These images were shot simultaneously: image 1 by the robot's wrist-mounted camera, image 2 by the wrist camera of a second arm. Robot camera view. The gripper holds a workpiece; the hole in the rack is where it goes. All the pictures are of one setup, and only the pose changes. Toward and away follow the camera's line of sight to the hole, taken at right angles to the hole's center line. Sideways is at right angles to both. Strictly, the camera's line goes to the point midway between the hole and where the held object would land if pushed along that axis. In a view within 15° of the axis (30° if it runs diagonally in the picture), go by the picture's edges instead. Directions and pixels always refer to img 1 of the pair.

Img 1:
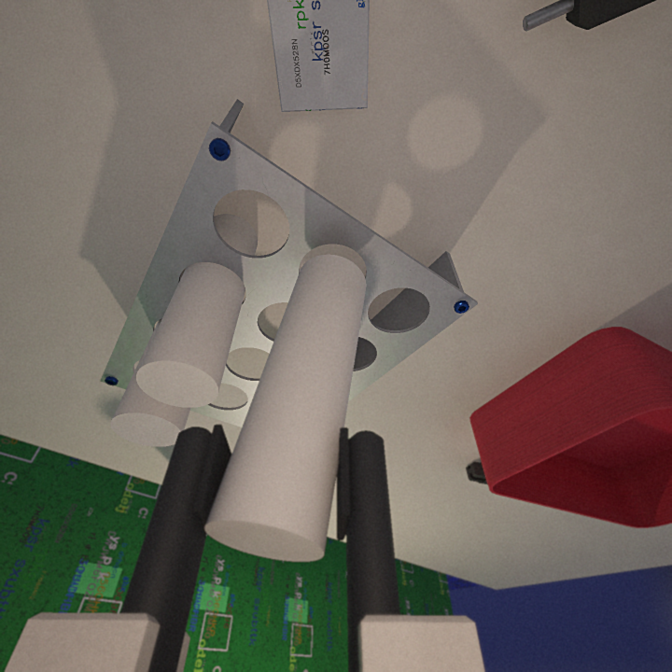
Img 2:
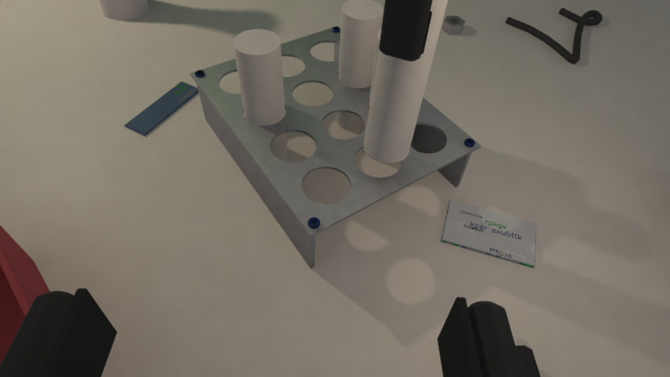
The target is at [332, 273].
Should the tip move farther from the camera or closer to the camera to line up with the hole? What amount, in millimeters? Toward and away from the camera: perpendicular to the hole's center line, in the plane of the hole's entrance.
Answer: farther, 4 mm

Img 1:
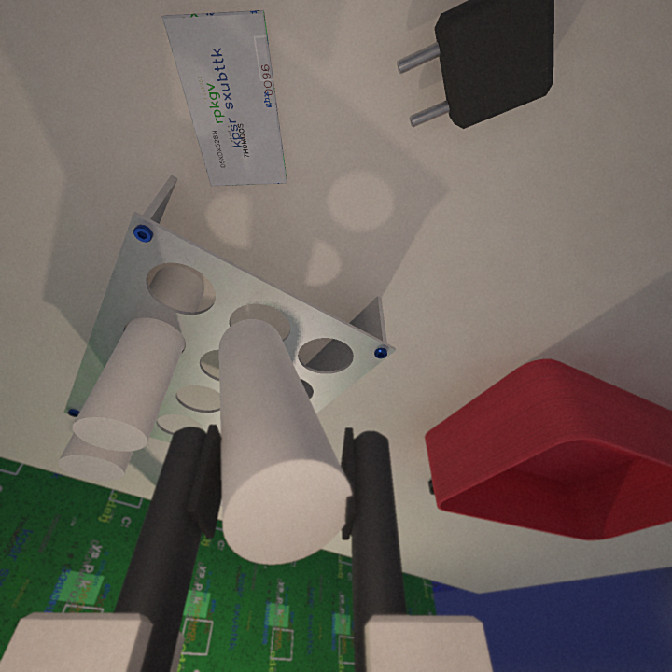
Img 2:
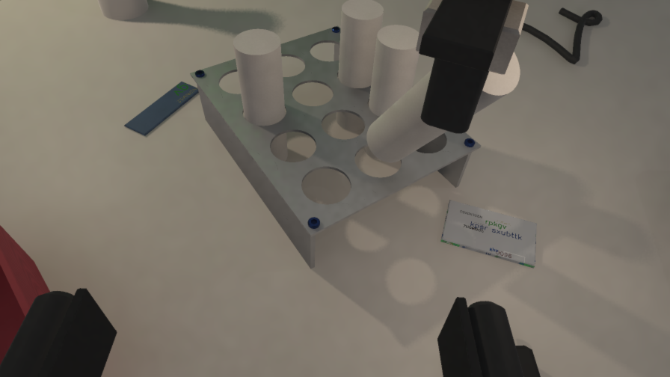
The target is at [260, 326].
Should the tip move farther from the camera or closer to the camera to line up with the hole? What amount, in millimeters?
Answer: farther, 3 mm

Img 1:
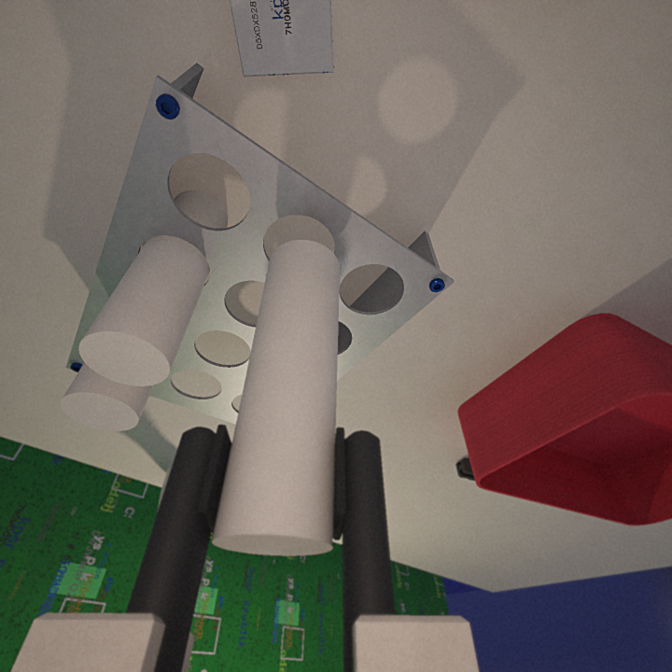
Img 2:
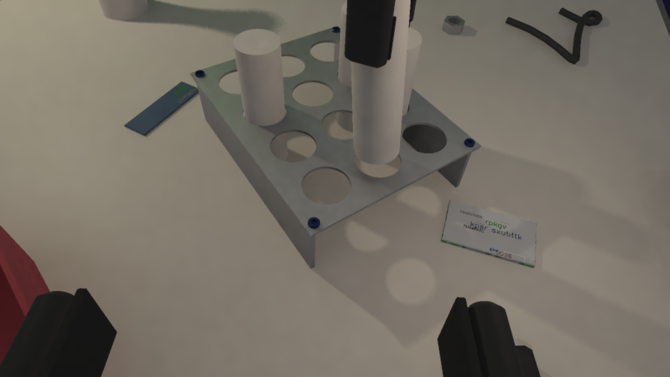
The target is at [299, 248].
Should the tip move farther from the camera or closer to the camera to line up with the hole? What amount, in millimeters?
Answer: closer, 1 mm

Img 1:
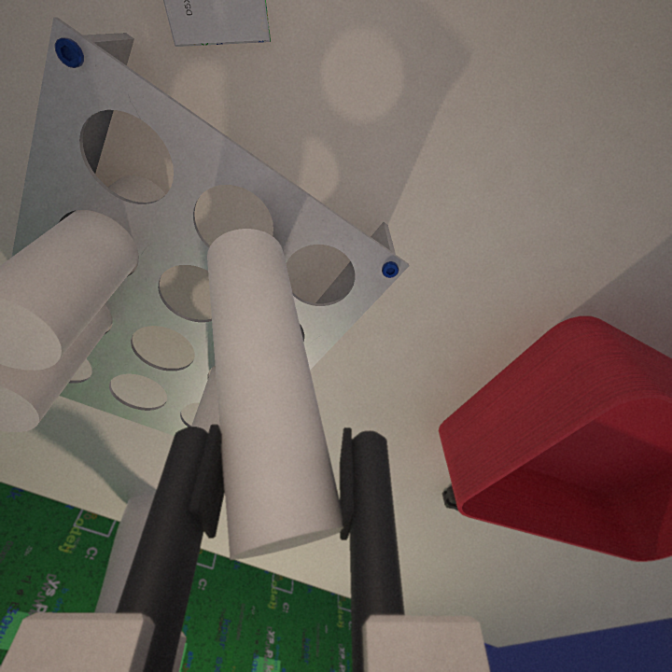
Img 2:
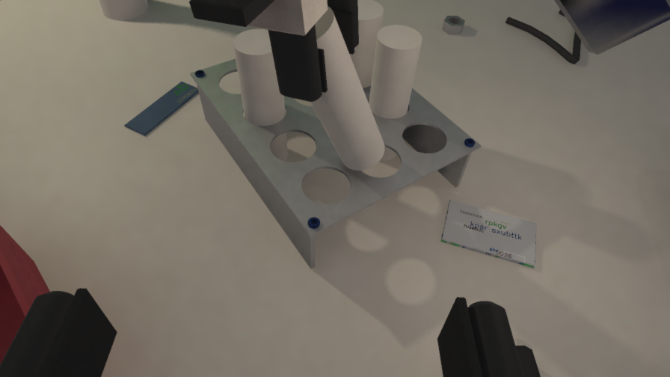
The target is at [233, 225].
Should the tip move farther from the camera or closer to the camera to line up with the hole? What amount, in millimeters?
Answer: closer, 6 mm

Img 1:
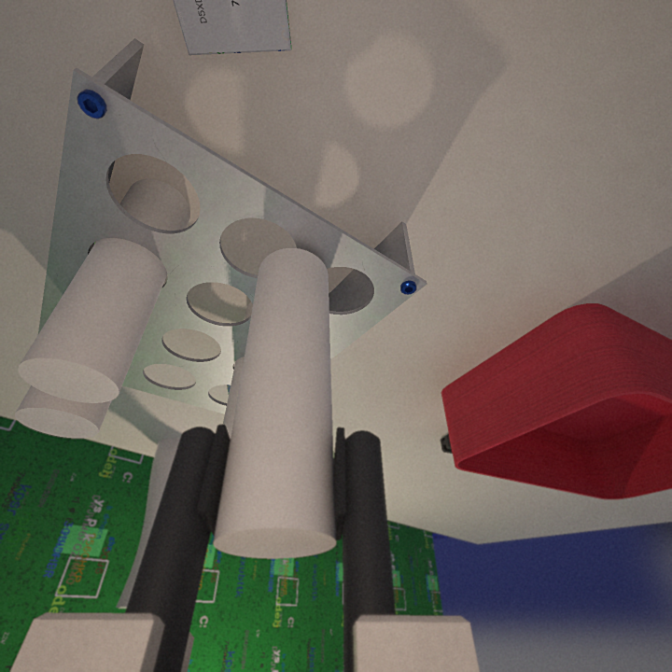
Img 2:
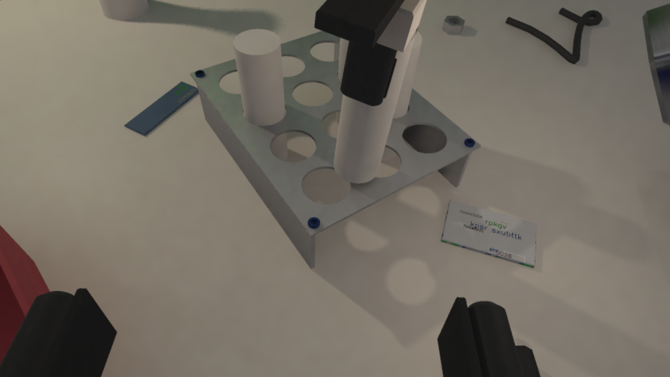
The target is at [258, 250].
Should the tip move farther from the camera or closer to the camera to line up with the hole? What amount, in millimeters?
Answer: closer, 7 mm

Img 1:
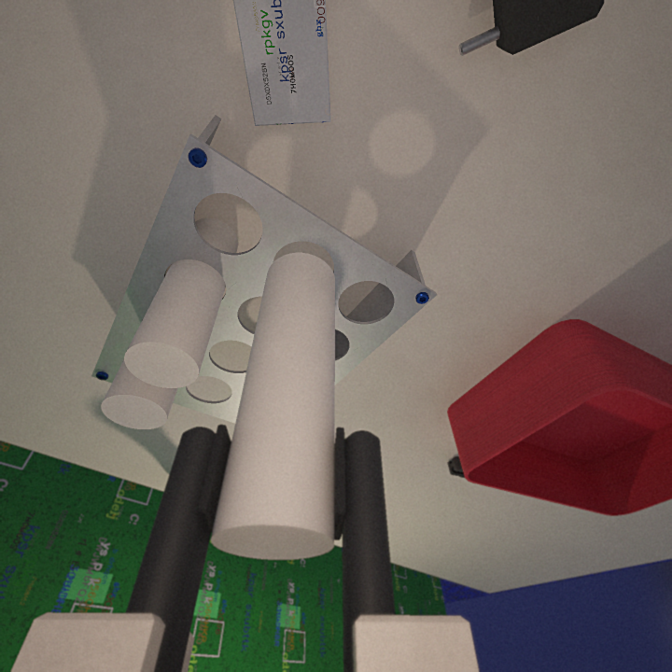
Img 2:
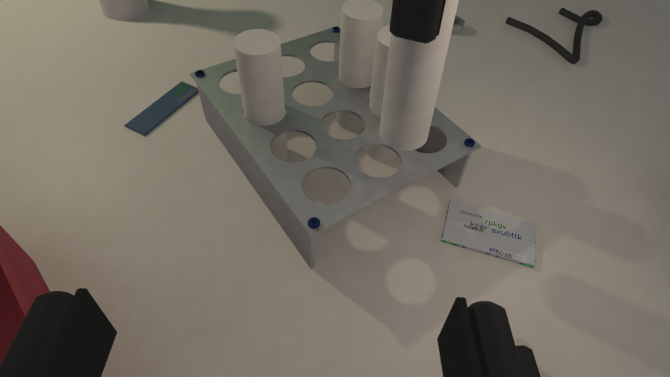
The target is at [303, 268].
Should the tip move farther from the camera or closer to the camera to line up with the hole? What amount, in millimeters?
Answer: farther, 12 mm
